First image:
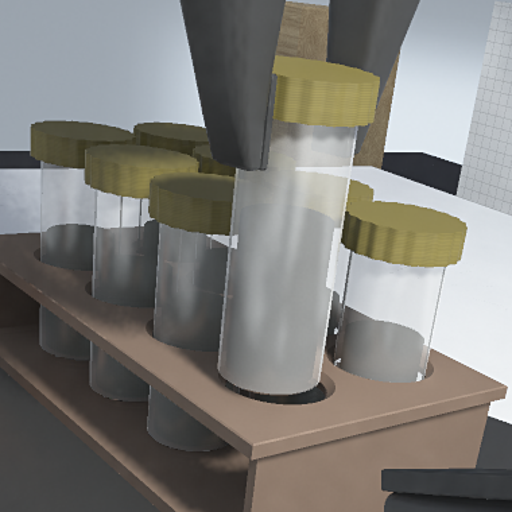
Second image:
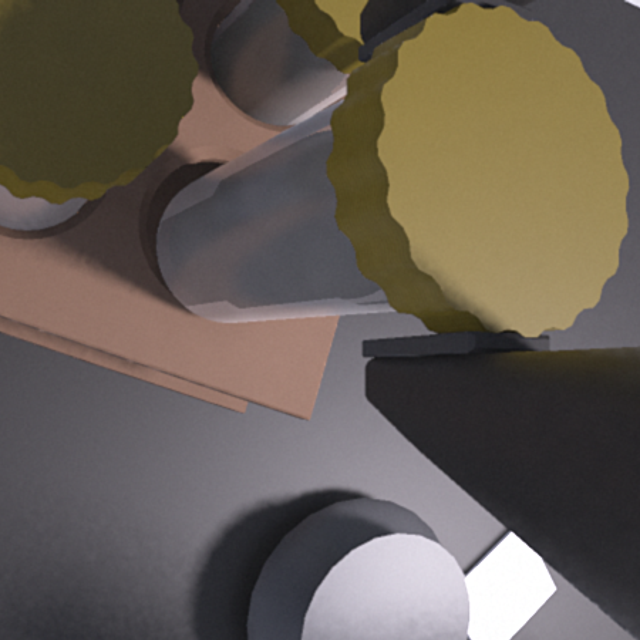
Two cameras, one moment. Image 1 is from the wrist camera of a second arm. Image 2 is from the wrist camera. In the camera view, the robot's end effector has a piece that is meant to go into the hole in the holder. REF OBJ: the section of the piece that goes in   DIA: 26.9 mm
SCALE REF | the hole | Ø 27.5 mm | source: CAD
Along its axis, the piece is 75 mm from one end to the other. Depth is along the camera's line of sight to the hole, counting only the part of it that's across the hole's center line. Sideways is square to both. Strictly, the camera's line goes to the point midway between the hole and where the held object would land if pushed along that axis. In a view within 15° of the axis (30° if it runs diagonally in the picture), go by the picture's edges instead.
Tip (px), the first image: (268,374)
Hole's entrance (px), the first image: (277,379)
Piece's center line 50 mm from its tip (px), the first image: (292,182)
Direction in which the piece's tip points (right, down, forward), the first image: [-0.13, 0.87, 0.48]
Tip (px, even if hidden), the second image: (226,248)
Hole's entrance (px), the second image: (221,227)
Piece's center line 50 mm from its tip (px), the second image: (379,203)
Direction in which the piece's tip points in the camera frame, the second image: [-0.46, -0.04, 0.89]
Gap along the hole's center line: 3 mm
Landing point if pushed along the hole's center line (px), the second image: (221,251)
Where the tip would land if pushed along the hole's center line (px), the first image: (267,384)
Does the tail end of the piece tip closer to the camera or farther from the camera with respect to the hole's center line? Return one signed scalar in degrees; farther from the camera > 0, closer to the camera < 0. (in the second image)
0
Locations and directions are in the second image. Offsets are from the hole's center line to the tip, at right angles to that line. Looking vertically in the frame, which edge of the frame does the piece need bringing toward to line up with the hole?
The top edge
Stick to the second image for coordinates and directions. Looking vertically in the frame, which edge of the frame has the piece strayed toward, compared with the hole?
The bottom edge
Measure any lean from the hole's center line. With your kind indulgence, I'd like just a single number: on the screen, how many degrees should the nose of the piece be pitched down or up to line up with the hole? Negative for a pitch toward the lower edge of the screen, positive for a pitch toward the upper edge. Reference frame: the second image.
-2°
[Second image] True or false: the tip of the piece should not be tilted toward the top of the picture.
True
